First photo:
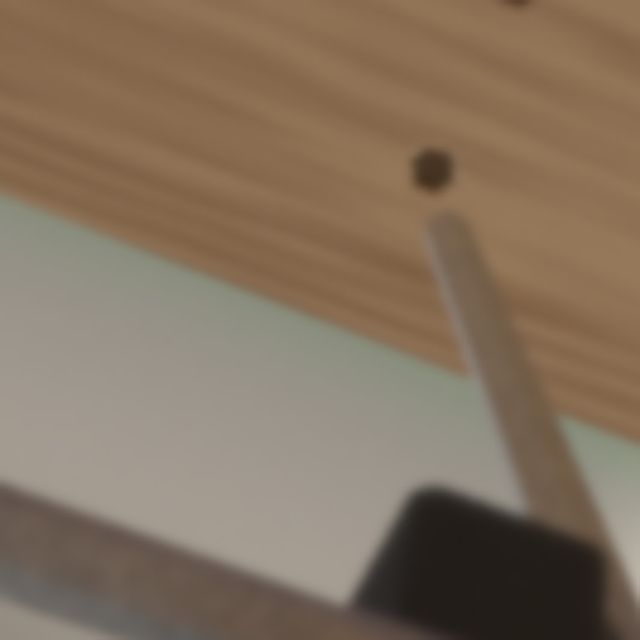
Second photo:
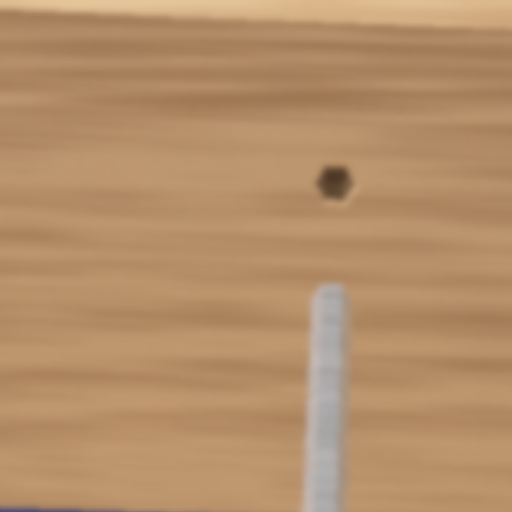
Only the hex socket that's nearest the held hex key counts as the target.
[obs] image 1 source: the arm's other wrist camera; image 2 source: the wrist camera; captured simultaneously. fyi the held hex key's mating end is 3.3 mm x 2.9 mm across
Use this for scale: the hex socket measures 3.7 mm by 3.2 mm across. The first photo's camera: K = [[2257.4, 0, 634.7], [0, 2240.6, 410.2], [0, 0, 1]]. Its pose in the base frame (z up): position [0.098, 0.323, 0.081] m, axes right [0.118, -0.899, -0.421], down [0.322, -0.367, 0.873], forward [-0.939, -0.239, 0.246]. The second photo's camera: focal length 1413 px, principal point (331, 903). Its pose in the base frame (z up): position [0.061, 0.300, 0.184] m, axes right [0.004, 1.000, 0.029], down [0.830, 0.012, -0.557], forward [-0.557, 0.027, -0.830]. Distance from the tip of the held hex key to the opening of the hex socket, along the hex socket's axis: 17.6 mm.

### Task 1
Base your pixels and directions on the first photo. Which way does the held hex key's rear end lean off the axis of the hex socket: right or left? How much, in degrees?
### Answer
1° right
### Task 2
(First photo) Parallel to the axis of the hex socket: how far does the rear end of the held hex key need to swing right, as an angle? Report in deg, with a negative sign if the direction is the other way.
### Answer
-1
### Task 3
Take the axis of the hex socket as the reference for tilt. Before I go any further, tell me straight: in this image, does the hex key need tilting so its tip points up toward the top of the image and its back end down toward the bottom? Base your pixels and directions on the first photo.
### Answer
Yes
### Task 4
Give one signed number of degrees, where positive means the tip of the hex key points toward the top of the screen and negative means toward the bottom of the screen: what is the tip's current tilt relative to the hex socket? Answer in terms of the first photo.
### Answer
-3
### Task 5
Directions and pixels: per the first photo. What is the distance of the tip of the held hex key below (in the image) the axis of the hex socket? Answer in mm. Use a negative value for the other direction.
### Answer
0.1
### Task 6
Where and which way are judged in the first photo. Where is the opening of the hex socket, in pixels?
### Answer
(432, 169)
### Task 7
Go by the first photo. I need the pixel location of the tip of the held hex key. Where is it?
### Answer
(446, 231)
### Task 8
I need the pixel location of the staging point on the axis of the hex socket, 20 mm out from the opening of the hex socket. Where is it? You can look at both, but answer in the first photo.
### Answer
(449, 239)
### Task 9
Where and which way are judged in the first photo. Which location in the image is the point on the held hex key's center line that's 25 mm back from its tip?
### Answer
(483, 324)
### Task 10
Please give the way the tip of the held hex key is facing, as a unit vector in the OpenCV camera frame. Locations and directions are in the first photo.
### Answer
[-0.16, -0.28, 0.95]
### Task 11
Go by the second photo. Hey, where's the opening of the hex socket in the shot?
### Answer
(335, 185)
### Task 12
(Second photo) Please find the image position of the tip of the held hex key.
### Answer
(331, 297)
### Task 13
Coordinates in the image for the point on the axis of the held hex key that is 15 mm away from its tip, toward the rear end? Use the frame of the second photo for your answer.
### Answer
(327, 418)
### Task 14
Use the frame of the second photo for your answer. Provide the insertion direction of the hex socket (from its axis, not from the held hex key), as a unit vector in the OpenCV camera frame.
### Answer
[0.02, -0.83, 0.56]
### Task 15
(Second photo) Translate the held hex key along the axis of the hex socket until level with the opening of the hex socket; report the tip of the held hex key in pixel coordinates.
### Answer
(335, 184)
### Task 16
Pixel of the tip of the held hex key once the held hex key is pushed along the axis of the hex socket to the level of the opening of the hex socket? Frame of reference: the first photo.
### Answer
(432, 170)
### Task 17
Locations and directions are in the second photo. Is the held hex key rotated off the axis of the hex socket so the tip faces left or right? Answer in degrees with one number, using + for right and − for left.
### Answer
0
